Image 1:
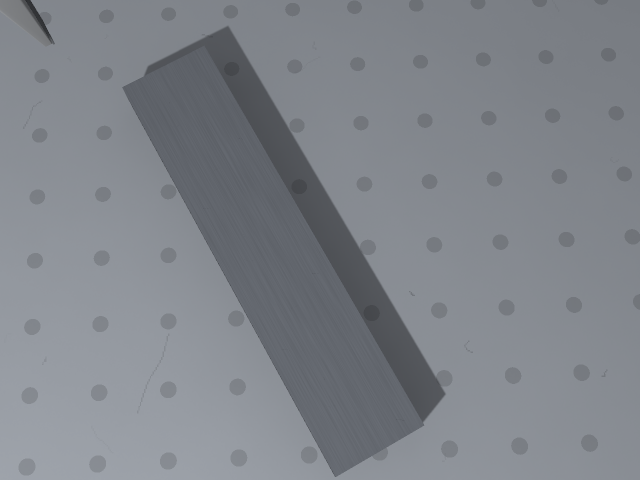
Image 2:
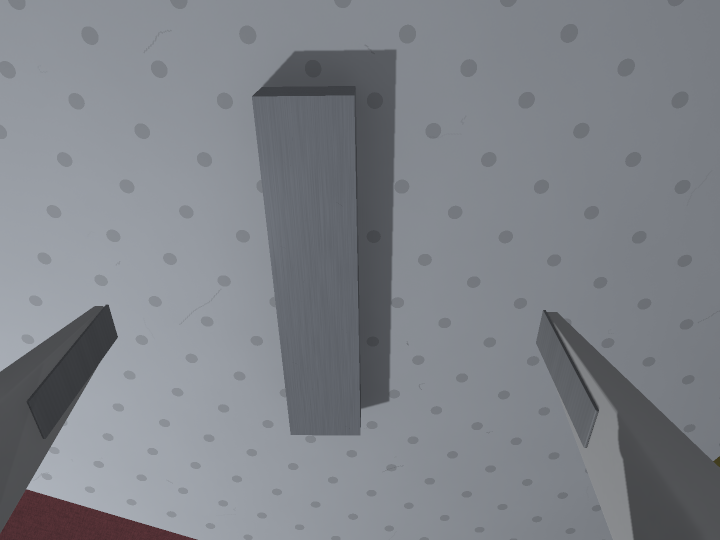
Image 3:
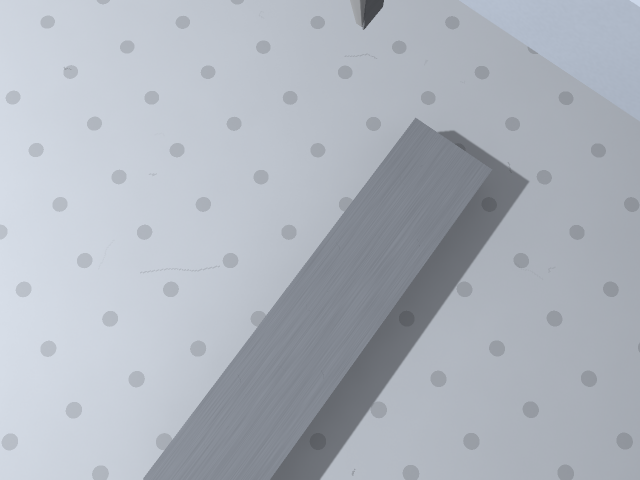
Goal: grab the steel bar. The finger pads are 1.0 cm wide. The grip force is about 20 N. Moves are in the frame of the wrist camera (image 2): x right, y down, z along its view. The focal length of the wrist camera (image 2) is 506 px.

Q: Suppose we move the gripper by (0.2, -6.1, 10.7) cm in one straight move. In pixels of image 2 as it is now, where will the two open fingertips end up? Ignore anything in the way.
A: (233, 162) and (460, 164)

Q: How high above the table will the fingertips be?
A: 1.5 cm

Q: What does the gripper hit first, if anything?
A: Nothing

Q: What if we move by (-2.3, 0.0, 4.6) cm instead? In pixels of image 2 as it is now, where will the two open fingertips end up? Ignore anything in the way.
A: (111, 307) and (419, 311)

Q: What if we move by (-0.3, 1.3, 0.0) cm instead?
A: (101, 375) and (526, 382)

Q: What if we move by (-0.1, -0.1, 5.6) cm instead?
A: (188, 302) and (479, 305)
